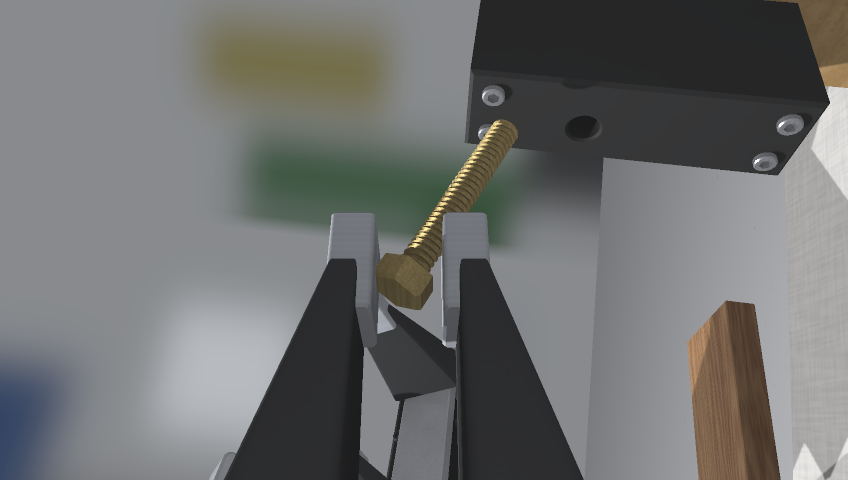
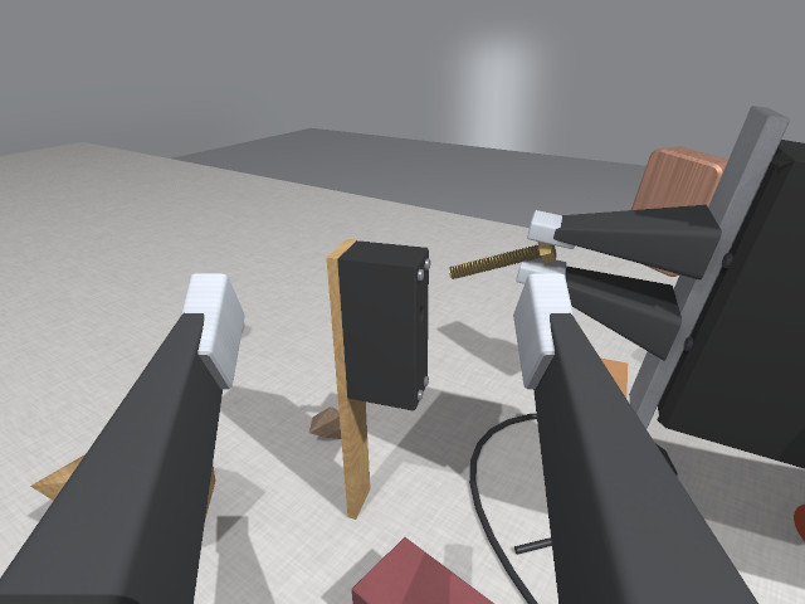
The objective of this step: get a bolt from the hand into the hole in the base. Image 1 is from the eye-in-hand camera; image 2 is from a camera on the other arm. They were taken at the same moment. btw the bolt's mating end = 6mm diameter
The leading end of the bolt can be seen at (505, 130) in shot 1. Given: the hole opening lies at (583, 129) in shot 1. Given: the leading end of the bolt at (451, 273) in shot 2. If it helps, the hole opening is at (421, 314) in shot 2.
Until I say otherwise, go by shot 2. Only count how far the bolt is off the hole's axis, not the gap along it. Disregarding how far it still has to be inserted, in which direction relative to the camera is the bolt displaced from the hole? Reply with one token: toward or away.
toward

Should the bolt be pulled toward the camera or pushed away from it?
pushed

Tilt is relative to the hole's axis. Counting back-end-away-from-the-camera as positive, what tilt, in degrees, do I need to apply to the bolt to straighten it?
11 degrees

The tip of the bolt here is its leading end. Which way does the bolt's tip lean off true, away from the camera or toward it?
Away

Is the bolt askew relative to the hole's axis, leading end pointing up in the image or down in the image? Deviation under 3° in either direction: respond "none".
Down

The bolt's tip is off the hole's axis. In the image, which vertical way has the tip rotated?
Down
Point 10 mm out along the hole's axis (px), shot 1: (583, 162)
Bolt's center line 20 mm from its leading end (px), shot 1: (460, 197)
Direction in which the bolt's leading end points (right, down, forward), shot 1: [0.49, -0.72, 0.49]
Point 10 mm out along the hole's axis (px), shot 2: (443, 317)
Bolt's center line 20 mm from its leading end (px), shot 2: (495, 262)
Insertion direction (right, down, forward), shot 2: [-0.95, -0.12, 0.29]
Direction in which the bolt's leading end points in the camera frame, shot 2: [-0.87, 0.21, 0.44]
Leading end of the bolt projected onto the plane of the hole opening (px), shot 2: (426, 270)
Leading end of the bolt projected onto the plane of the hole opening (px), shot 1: (509, 93)

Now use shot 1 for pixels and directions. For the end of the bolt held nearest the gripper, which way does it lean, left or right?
left

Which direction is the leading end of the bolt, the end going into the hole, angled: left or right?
right

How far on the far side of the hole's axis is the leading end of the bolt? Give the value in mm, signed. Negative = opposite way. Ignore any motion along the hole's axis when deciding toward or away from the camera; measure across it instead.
-11

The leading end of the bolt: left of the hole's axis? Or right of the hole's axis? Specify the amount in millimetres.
16 mm left

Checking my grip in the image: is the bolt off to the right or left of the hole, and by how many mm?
Left, 16 mm
